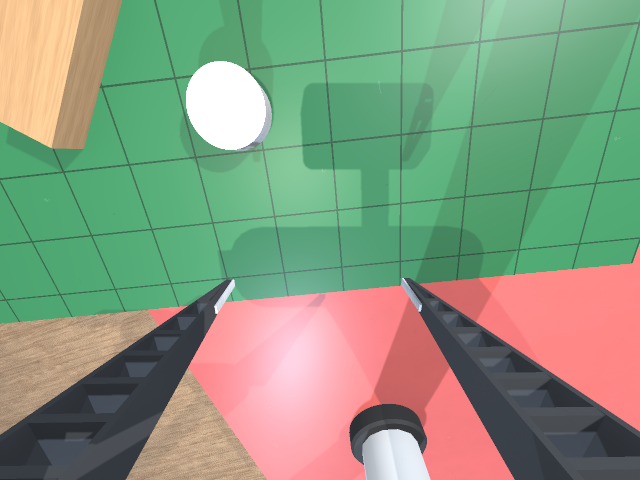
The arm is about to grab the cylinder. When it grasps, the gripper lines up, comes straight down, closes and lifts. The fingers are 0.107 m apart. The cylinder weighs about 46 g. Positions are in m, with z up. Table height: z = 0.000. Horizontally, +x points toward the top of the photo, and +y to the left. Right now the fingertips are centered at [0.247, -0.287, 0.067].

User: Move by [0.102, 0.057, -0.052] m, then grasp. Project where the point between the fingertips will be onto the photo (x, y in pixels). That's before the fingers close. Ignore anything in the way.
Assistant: [237, 117]

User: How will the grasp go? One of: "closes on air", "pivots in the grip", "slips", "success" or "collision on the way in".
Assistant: success

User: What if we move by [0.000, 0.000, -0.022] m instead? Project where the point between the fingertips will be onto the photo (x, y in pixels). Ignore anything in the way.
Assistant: [318, 267]

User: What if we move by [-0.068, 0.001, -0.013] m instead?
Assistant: [316, 350]

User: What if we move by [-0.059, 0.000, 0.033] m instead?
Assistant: [319, 397]

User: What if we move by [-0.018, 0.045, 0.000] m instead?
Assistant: [250, 306]
